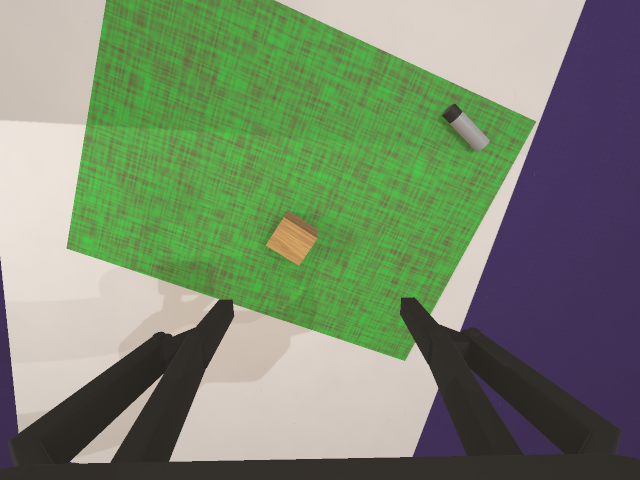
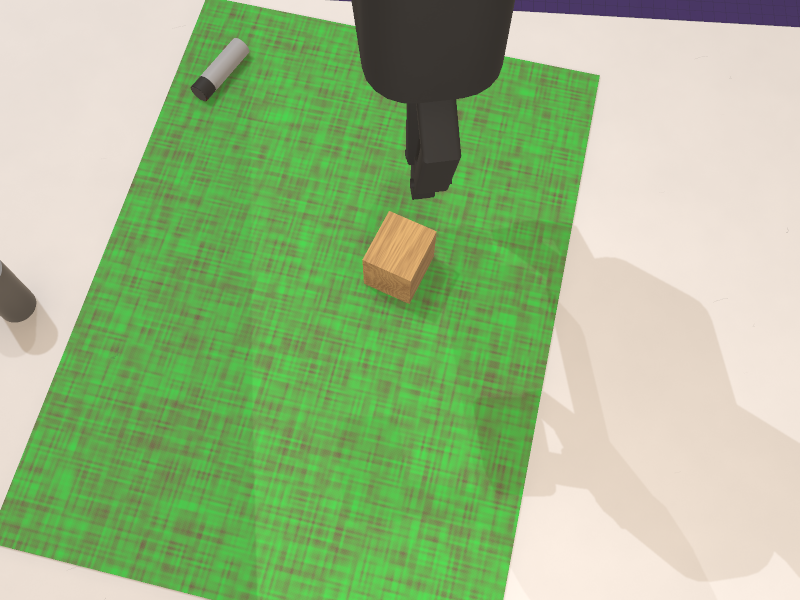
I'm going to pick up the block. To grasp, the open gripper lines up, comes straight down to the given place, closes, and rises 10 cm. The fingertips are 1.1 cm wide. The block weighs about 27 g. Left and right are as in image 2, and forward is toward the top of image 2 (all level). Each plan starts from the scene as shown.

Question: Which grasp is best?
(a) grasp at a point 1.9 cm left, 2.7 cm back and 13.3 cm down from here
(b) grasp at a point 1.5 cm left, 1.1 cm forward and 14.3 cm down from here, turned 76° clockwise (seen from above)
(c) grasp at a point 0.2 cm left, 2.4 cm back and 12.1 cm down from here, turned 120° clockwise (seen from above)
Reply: (c)

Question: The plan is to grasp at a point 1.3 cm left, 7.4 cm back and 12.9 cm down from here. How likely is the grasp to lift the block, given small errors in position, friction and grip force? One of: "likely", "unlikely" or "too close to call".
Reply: unlikely

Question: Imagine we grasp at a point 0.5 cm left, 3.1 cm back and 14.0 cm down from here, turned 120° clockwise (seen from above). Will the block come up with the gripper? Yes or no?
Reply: Yes

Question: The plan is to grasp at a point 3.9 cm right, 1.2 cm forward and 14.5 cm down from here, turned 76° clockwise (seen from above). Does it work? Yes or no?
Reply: No
